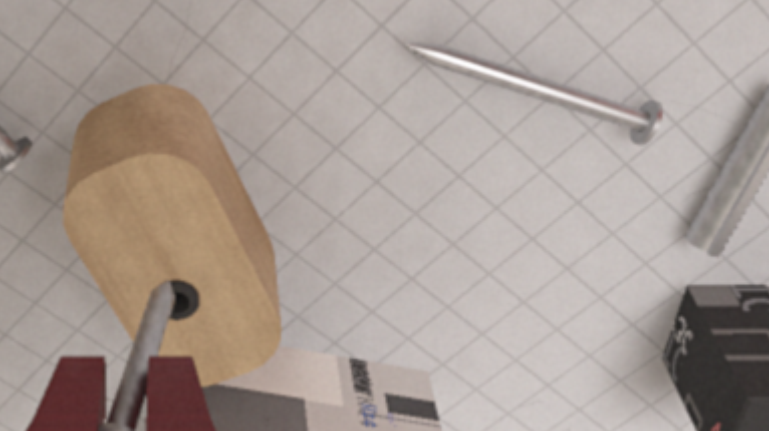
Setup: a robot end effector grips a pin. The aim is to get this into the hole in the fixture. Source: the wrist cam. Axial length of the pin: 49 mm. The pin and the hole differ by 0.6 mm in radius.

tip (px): (167, 281)
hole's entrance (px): (176, 303)
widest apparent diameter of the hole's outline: 27 px
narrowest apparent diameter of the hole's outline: 22 px
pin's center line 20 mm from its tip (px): (147, 343)
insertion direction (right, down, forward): [0.01, -0.67, 0.75]
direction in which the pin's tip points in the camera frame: [0.14, -0.52, 0.84]
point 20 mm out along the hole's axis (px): (175, 372)
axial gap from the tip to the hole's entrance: 28.3 mm
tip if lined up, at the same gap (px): (175, 404)
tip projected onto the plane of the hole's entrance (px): (169, 184)
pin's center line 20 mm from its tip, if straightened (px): (165, 365)
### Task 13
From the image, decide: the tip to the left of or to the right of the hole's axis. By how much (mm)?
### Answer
left, 1.6 mm
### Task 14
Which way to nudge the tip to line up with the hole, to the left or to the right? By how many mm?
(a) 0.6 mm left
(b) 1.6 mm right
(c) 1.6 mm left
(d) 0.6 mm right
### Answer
b
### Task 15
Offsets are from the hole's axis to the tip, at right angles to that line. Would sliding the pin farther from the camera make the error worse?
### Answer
No
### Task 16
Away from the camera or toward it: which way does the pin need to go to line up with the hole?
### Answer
away
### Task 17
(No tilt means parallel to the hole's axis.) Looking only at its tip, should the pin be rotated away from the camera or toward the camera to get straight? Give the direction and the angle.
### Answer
Toward the camera, 10°
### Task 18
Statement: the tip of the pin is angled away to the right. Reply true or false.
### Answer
true
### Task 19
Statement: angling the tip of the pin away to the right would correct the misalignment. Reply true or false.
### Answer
false
